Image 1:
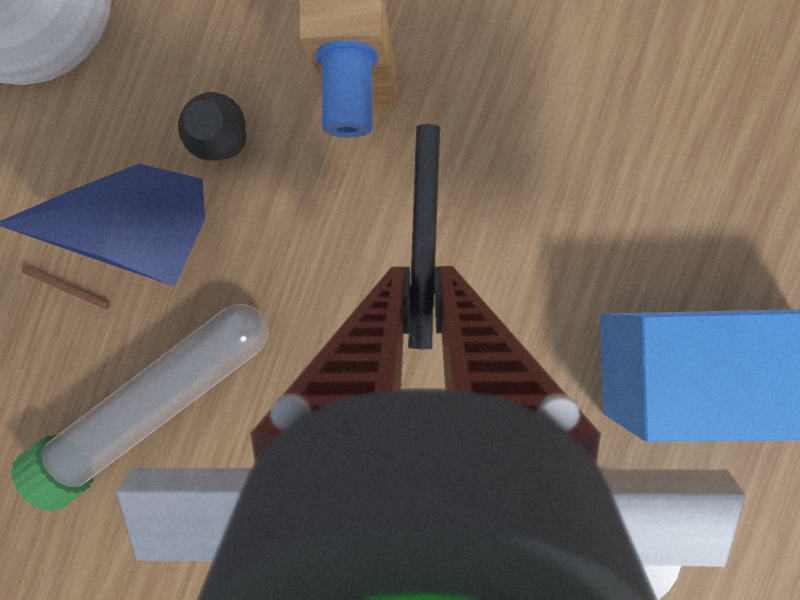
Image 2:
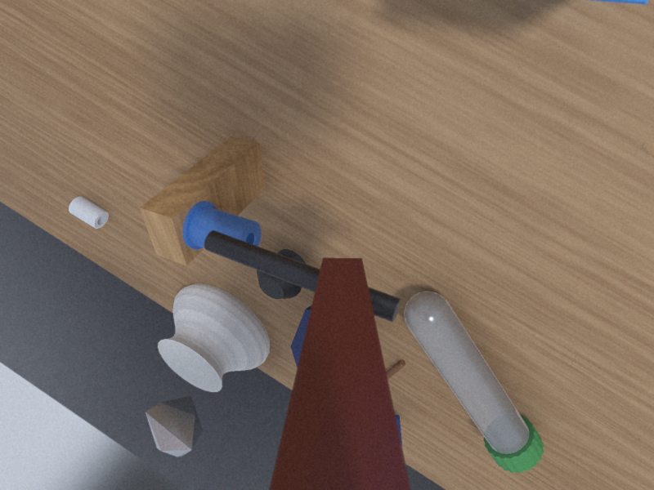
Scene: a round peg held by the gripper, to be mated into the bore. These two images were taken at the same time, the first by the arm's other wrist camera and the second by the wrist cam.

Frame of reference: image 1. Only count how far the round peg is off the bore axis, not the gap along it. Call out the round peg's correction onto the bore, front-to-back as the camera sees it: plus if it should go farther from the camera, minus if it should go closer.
+32.2 mm

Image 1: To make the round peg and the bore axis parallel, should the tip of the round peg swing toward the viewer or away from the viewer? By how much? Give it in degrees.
0 degrees

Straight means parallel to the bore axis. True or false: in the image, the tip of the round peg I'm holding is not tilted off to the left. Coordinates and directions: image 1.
True

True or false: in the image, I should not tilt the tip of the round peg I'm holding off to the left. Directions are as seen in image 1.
False

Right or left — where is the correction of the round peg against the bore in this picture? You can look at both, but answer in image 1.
Left

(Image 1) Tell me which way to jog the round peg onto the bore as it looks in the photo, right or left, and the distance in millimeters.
Left, 24.8 millimeters
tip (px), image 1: (428, 127)
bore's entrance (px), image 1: (347, 130)
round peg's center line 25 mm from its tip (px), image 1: (424, 216)
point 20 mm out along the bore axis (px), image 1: (348, 189)
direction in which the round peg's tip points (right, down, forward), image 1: [0.04, -1.00, 0.01]
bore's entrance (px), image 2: (250, 241)
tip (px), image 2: (211, 240)
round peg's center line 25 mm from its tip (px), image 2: (279, 266)
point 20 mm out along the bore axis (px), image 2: (293, 255)
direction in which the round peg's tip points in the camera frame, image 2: [-0.90, -0.31, 0.31]
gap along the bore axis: 9.2 mm
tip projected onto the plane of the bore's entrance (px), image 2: (187, 232)
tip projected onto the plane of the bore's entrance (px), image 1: (427, 95)

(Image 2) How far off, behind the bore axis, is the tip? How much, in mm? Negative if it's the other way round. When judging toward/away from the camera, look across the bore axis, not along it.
-40.5
